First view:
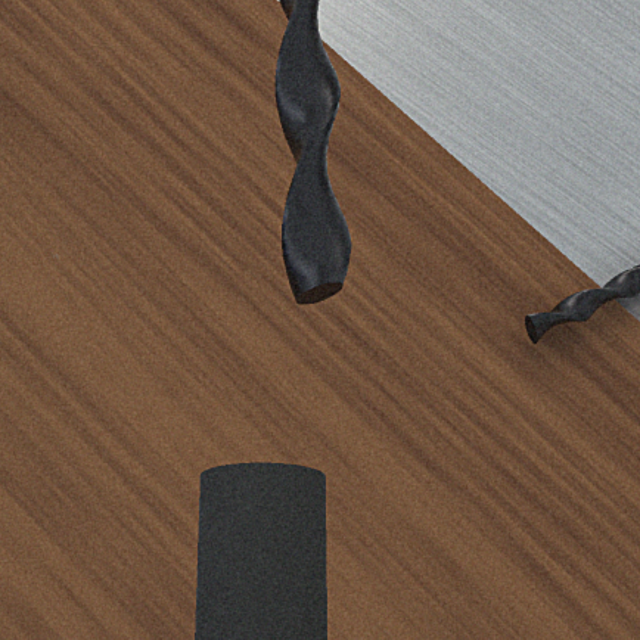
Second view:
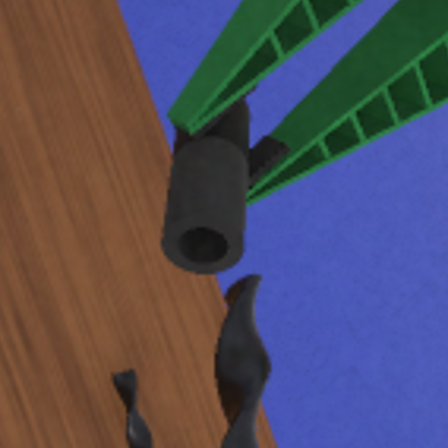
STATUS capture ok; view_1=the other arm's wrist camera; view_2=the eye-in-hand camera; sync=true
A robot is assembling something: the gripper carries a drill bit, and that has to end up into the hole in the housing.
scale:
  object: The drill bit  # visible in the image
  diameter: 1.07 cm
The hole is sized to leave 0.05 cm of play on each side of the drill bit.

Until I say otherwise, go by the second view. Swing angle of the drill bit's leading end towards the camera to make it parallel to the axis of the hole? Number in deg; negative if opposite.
-2
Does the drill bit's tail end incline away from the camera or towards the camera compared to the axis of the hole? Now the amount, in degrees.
2° away
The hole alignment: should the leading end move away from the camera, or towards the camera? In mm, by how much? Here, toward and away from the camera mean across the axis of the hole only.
13.3 mm away
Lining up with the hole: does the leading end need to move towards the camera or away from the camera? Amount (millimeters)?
13.3 mm away
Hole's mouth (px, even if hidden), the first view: (263, 476)
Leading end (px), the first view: (319, 293)
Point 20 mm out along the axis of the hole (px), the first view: (264, 350)
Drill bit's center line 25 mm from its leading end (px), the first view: (310, 145)
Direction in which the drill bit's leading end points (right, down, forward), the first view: [0.04, 0.92, -0.39]
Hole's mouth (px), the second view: (202, 245)
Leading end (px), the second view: (242, 288)
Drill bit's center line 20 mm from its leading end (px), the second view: (242, 370)
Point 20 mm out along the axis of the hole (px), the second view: (197, 312)
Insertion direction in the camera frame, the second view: [0.03, -0.75, 0.66]
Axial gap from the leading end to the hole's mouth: 24.4 mm
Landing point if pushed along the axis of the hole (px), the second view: (246, 205)
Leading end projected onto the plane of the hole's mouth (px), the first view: (321, 455)
